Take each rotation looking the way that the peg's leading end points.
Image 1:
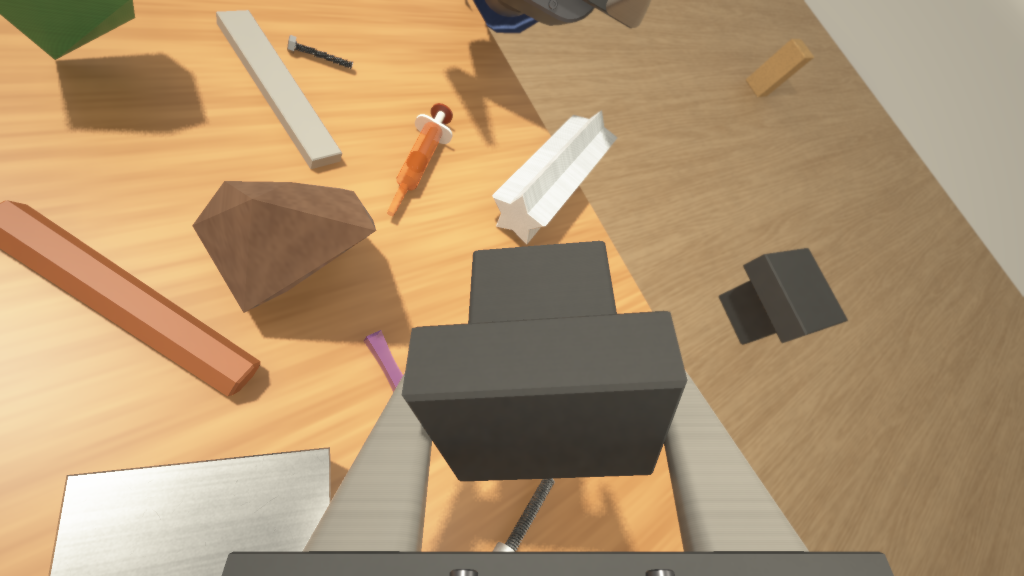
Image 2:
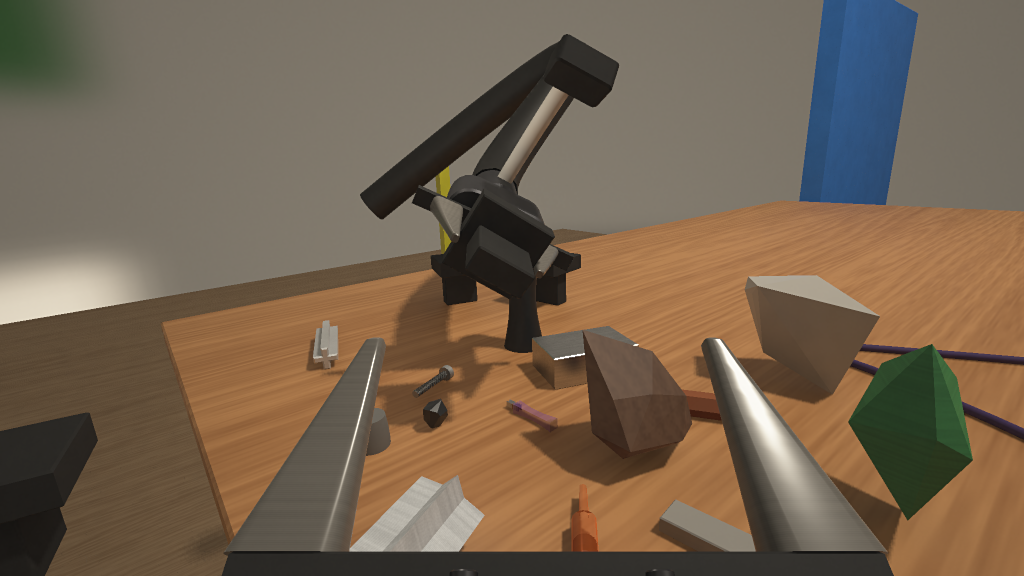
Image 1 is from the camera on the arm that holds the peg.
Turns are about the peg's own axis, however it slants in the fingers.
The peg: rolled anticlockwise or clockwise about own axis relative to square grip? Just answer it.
Anticlockwise
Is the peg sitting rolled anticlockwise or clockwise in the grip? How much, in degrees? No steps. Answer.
Anticlockwise, 7 degrees
